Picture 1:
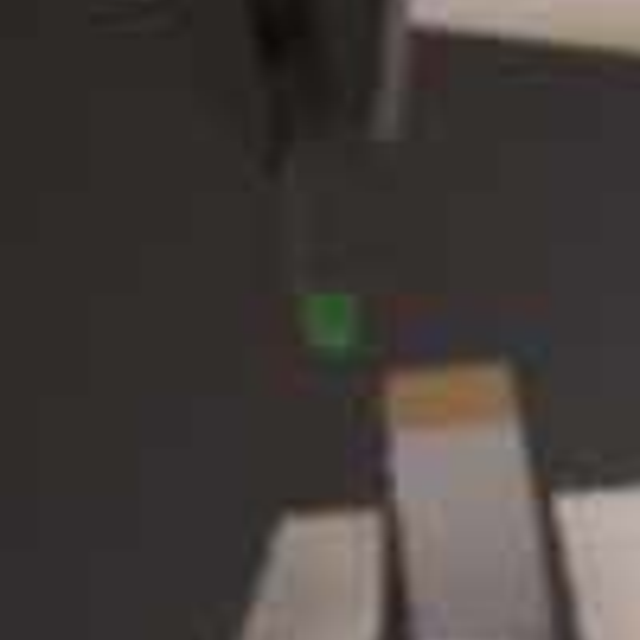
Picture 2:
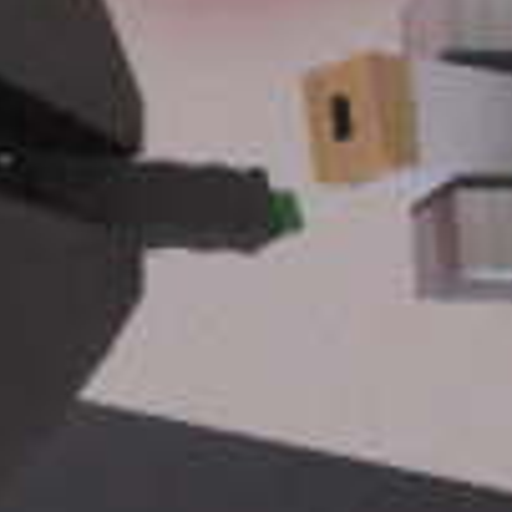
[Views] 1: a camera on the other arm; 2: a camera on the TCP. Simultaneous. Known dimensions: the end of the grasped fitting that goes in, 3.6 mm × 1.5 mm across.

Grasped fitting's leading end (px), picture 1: (334, 339)
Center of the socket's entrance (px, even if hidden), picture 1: (447, 398)
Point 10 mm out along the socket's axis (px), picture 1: (434, 306)
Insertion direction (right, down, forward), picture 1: [0.12, 0.73, -0.67]
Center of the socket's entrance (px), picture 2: (341, 117)
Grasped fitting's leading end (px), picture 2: (293, 213)
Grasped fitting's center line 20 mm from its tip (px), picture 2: (124, 202)
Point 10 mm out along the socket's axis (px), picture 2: (265, 108)
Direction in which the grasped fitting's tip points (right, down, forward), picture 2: [0.71, 0.00, 0.71]
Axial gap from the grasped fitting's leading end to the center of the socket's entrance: 7.8 mm
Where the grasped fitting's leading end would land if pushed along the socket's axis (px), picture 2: (351, 217)
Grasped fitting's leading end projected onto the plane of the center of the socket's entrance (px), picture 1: (340, 412)

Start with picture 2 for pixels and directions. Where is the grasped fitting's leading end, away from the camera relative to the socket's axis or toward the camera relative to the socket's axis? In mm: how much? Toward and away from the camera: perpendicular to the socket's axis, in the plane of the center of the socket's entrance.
2.4 mm toward

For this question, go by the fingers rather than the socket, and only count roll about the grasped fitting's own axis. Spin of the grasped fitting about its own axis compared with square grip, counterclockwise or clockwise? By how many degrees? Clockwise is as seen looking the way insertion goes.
Unclear from this view: somewhere between 2° clockwise and 37° counterclockwise. A closer look or another angle would help.

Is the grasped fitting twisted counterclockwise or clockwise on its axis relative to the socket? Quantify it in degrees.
Unclear from this view: probably between 20° clockwise and 19° counterclockwise. I'd look again from closer, or from another side.

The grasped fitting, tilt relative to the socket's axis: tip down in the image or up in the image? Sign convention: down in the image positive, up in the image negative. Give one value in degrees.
0

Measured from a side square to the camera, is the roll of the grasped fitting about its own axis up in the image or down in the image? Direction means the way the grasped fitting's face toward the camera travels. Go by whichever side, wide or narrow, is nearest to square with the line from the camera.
Up

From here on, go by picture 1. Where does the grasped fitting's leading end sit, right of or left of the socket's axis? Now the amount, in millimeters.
9.1 mm left

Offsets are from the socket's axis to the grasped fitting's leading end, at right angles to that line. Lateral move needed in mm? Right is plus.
9.1 mm
